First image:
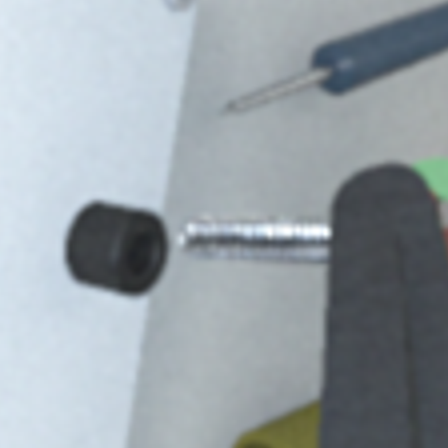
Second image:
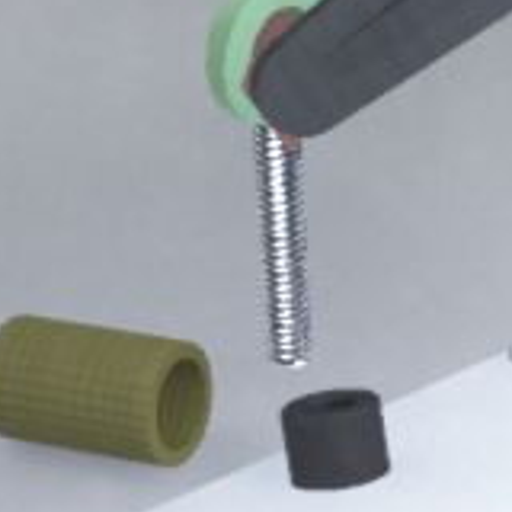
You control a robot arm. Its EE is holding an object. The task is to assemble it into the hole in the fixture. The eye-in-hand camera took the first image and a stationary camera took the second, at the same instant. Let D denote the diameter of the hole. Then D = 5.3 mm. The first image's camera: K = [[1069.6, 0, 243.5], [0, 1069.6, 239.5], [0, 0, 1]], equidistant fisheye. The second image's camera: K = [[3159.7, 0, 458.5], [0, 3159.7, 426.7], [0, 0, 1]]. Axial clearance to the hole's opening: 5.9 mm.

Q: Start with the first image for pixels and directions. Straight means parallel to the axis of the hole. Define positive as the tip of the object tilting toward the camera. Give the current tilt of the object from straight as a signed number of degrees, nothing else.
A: -17
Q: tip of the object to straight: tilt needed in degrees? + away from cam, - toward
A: -17°
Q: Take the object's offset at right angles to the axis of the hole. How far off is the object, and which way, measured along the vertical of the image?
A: 3.3 mm toward the top
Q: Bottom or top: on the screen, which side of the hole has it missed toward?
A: top
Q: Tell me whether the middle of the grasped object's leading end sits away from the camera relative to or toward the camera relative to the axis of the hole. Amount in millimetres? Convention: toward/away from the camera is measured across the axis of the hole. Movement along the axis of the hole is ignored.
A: Away, 1.4 mm
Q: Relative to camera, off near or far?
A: Far
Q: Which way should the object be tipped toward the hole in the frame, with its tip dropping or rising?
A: rising
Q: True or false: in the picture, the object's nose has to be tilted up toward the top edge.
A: True
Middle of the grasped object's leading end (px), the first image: (194, 237)
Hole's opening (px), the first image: (143, 254)
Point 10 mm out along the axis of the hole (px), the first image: (210, 269)
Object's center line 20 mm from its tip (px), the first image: (314, 240)
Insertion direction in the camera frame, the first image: [-0.83, -0.16, 0.54]
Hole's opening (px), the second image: (329, 402)
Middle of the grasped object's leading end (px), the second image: (289, 357)
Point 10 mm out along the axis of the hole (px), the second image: (314, 312)
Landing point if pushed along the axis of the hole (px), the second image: (297, 410)
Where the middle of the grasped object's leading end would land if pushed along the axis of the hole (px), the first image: (156, 229)
